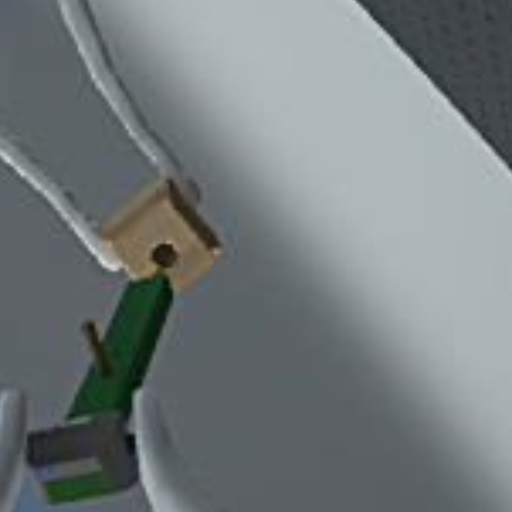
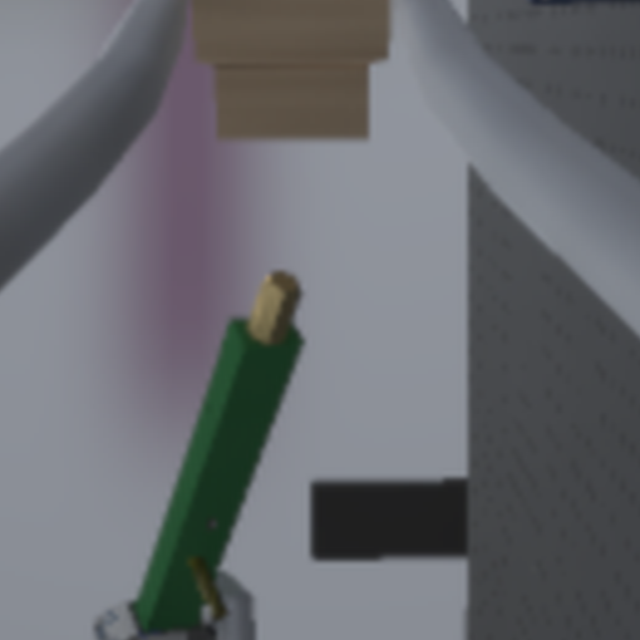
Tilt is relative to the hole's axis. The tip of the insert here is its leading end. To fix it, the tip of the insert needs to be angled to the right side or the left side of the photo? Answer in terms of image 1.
It needs to be angled to the left side.
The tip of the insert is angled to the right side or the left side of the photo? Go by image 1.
It is angled to the right side.
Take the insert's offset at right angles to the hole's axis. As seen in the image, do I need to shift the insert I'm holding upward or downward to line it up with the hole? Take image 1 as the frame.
downward
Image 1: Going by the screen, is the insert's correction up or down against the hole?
The correction is down on the screen.
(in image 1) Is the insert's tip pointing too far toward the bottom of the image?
No
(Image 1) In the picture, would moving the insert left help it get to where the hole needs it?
No
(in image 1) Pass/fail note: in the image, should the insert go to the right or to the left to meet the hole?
To the right
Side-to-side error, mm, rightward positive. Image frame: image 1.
-2.5 mm
